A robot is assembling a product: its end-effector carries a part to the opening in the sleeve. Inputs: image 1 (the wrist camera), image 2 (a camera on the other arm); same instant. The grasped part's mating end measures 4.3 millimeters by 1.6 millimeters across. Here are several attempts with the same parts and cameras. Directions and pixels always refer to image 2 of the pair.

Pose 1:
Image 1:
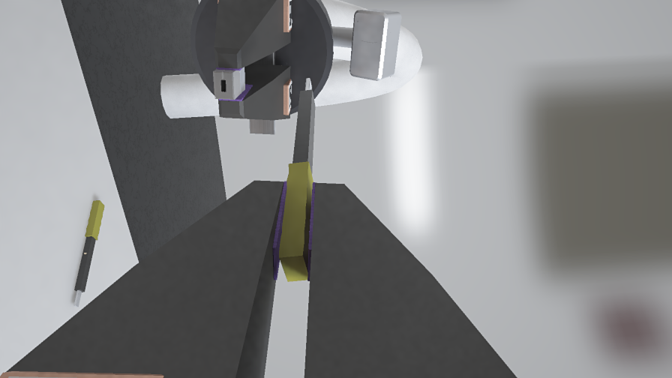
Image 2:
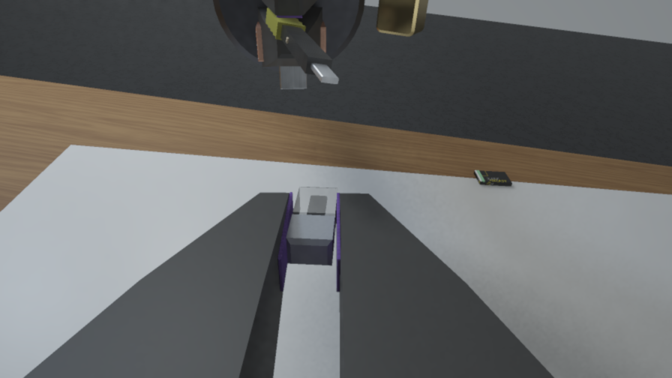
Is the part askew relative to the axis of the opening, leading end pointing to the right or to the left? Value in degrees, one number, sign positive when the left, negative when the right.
-18
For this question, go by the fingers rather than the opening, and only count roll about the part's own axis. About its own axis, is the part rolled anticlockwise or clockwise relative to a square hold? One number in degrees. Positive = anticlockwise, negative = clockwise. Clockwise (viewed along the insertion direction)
11
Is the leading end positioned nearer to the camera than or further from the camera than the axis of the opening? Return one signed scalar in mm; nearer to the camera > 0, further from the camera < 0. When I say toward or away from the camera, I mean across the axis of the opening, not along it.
33
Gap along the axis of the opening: 1 mm

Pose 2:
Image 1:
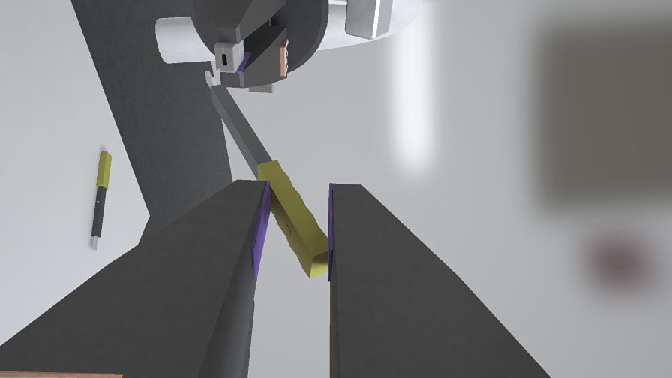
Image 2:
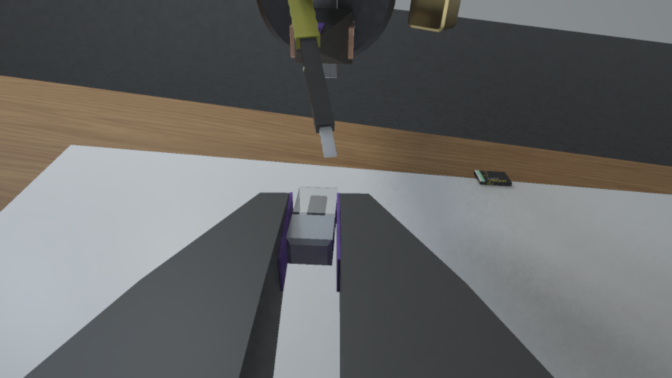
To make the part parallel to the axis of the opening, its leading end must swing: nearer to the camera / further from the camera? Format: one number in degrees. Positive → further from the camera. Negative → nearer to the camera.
-28
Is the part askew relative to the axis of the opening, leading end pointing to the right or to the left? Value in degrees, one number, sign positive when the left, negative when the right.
-17
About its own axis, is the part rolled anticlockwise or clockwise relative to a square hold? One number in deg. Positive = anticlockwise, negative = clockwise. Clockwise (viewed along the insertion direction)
-4
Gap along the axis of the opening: 27 mm
